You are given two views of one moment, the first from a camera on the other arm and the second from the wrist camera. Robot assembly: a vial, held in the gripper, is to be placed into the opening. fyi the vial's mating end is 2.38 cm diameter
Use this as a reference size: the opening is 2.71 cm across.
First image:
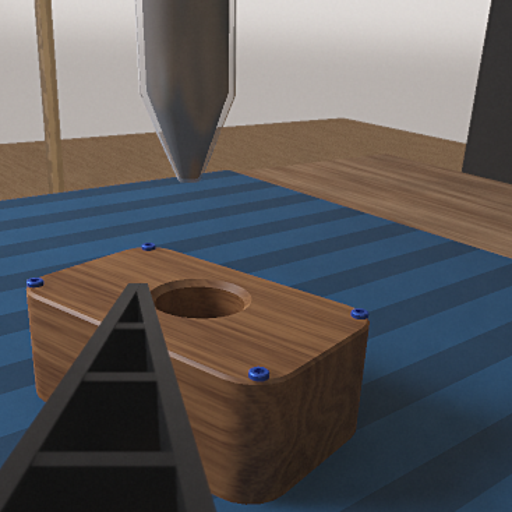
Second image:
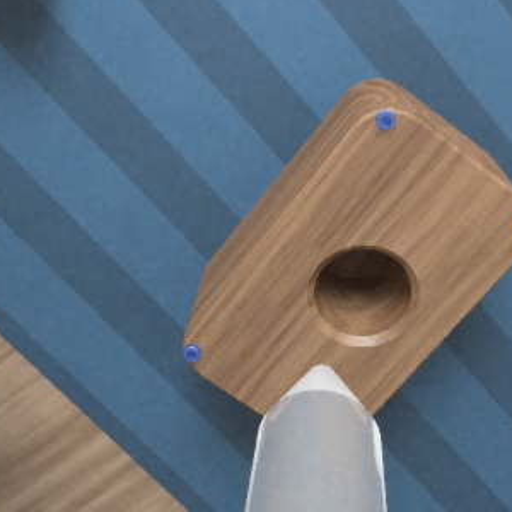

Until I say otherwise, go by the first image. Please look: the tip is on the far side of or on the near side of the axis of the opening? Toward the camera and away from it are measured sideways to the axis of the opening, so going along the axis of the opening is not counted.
near side
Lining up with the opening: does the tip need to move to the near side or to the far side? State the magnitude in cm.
1.2 cm to the far side
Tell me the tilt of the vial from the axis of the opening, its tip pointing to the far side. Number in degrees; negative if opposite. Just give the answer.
2.5
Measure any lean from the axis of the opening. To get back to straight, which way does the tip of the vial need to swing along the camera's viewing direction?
Toward the camera
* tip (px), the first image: (189, 179)
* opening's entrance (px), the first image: (200, 297)
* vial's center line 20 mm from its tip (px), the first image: (188, 100)
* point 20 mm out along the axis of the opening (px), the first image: (200, 233)
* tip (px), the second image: (321, 376)
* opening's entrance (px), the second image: (363, 297)
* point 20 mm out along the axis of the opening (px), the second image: (369, 339)
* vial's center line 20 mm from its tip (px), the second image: (319, 439)
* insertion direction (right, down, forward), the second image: [0.00, -0.25, 0.97]
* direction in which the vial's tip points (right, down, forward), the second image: [0.05, -0.23, 0.97]
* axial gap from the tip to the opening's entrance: 3.8 cm
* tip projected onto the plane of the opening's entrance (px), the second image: (319, 289)
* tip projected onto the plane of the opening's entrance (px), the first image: (188, 313)
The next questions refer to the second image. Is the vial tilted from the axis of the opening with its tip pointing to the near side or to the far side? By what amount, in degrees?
1.7° to the far side
